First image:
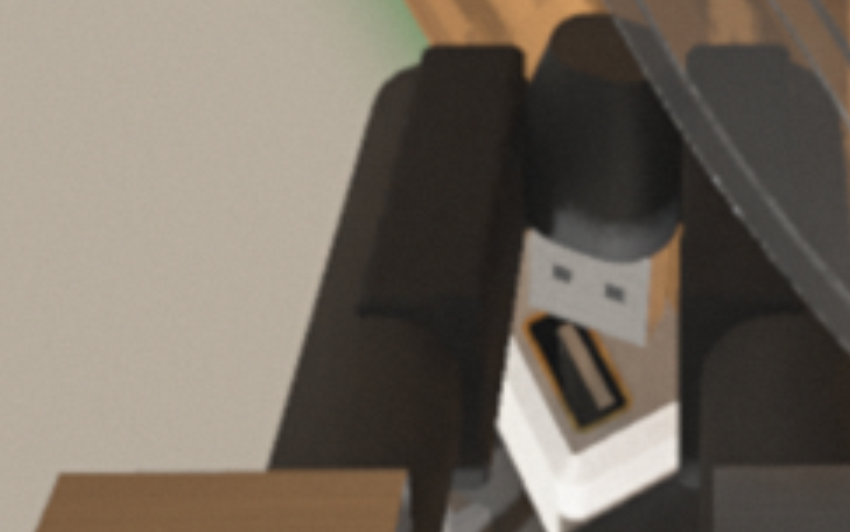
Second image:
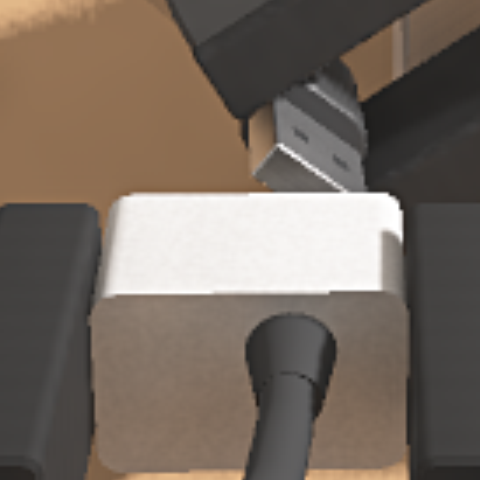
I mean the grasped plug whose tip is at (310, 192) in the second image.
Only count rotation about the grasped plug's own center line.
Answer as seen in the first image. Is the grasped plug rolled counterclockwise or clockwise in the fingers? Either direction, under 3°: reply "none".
Clockwise
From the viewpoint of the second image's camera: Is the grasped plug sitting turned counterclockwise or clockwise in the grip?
Counterclockwise
